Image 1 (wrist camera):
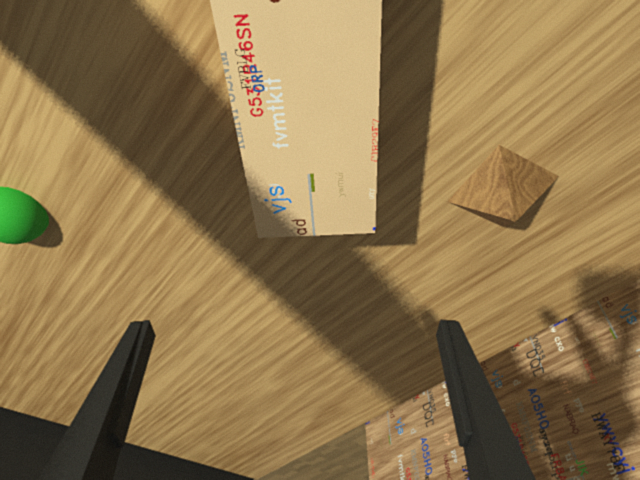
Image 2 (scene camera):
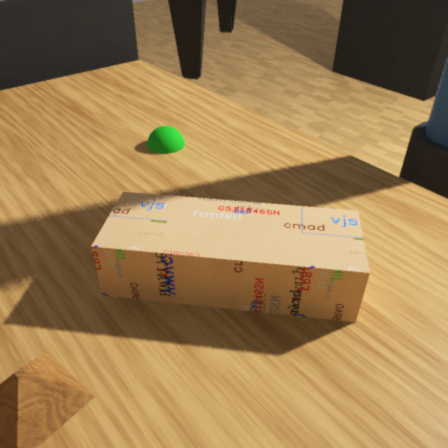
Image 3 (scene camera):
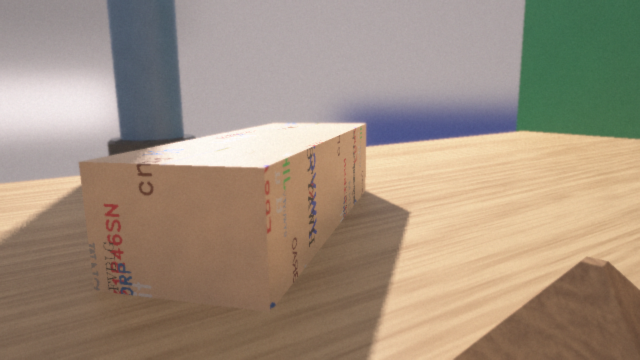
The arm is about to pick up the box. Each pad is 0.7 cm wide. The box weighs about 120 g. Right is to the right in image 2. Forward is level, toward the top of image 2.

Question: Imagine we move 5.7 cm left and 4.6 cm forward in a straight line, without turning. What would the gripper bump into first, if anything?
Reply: Nothing
